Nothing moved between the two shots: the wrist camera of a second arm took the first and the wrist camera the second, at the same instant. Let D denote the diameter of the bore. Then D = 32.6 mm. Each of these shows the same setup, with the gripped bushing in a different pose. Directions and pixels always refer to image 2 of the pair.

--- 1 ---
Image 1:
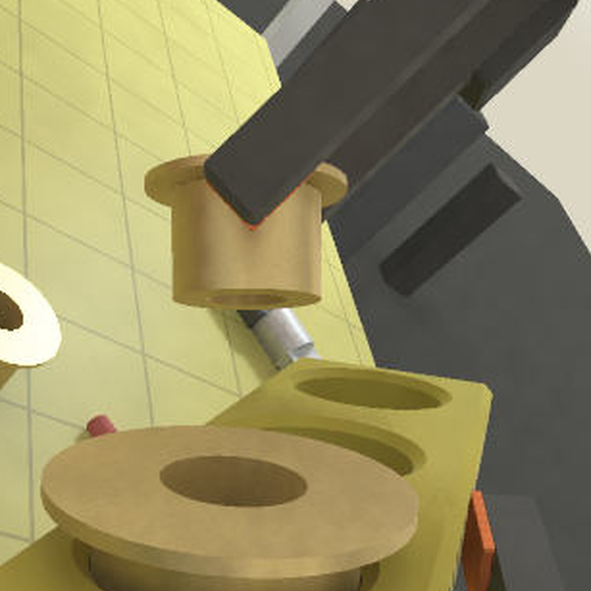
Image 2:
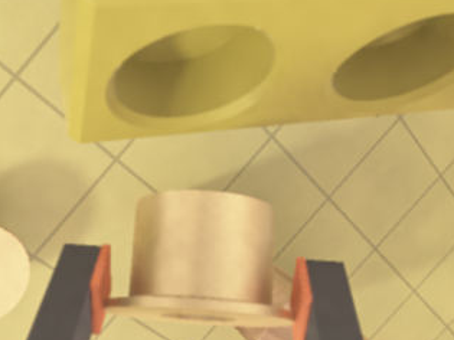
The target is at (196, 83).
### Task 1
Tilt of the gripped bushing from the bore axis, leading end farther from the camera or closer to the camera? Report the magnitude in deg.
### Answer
Closer, 5°
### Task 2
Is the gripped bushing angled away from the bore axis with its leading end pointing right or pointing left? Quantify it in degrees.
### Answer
Right, 17°
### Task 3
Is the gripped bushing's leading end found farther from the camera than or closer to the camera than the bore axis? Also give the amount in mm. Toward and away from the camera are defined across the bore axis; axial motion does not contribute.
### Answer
Farther, 27.9 mm
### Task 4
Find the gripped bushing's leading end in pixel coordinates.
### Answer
(205, 209)
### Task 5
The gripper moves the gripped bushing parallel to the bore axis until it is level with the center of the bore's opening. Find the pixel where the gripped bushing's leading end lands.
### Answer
(191, 147)

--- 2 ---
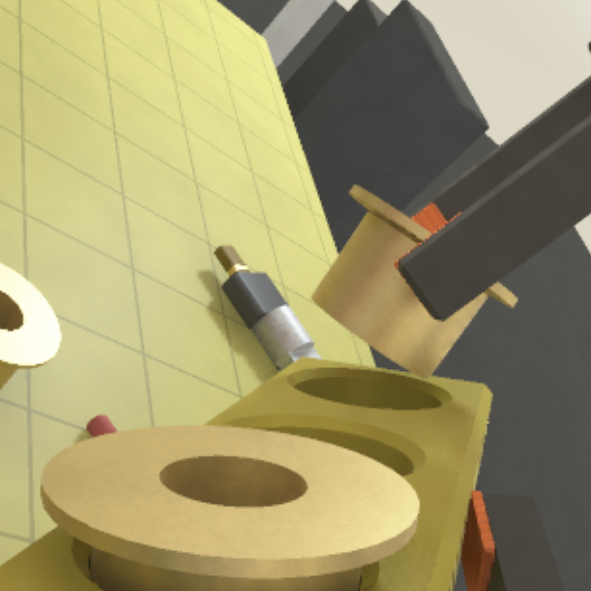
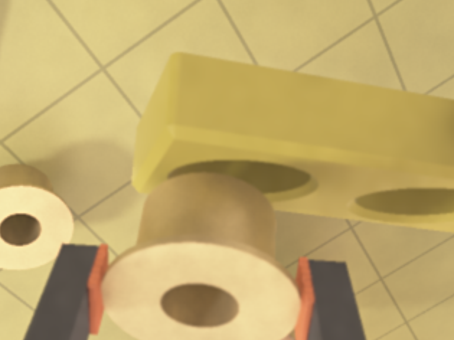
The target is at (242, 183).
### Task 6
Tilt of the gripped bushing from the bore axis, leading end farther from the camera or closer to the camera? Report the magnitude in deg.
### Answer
Farther, 28°
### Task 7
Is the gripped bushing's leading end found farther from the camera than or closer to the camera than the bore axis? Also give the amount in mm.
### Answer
Farther, 0.3 mm
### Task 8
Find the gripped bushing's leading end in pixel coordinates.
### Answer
(208, 220)
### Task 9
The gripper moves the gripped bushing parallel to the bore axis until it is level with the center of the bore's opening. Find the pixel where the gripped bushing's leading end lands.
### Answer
(210, 182)

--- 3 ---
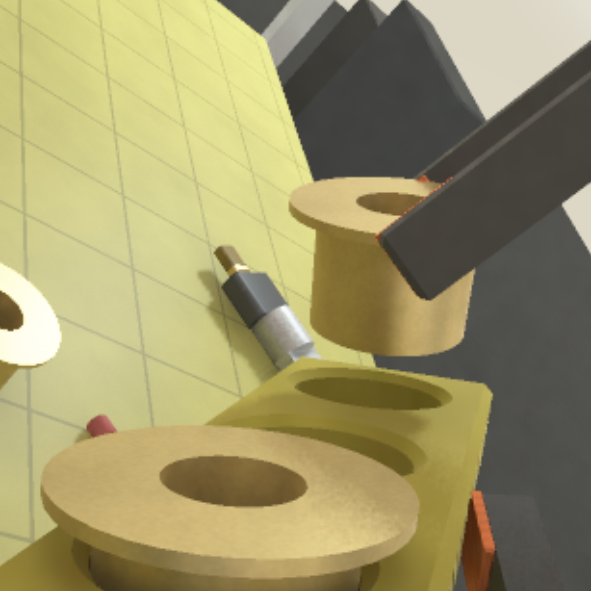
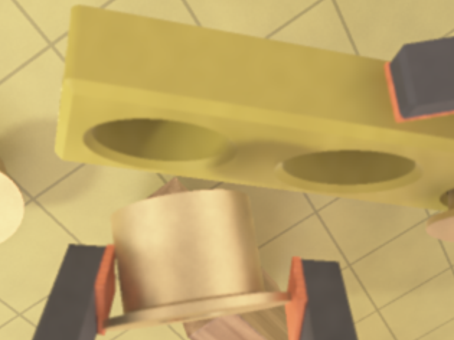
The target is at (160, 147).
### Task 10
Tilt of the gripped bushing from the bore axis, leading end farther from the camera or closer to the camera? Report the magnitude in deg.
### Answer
Closer, 1°
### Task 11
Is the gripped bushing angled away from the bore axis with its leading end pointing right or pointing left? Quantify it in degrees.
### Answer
Left, 13°
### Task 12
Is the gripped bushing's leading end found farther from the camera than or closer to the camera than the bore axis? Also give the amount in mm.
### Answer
Closer, 1.7 mm
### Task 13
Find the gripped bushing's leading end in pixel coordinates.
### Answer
(179, 208)
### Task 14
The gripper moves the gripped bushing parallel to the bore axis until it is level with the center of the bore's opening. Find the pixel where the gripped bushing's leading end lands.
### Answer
(184, 147)

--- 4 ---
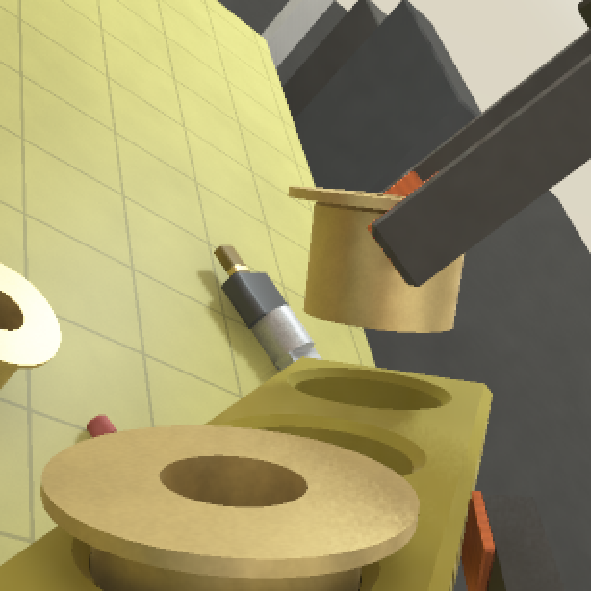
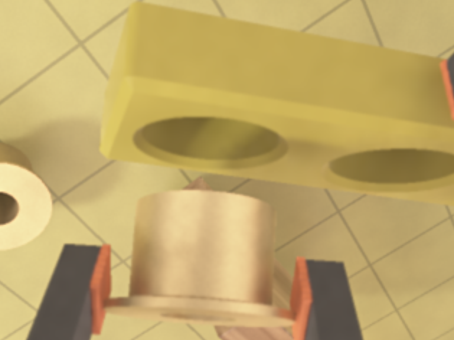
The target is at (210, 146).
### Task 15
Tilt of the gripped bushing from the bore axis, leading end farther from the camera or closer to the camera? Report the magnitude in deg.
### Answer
0°
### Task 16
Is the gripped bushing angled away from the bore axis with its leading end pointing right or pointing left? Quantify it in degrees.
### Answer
0°
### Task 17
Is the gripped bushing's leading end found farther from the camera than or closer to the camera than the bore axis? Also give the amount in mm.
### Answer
0.0 mm
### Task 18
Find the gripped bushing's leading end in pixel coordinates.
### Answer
(205, 209)
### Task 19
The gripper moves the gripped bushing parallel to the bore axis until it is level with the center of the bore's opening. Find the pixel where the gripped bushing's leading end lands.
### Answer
(210, 146)
